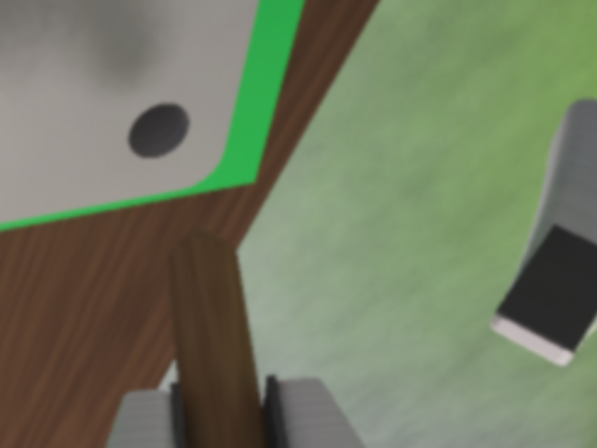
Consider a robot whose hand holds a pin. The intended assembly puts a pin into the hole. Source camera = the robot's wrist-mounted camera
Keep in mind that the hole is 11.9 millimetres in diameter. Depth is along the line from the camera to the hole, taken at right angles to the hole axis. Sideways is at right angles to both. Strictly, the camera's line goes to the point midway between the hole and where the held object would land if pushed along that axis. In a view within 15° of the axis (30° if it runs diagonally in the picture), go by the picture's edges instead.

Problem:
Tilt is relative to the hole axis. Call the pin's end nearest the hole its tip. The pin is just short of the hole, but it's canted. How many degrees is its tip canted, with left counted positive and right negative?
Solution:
-18°
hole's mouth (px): x=159, y=131
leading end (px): x=197, y=229
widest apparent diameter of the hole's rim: 68 px
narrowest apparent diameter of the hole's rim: 48 px
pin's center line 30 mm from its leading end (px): x=218, y=385
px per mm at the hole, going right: 5.7
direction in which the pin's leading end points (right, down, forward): [-0.09, -0.84, 0.54]
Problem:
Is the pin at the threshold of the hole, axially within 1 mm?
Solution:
no
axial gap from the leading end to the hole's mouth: 2.40 cm
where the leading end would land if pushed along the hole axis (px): x=141, y=138
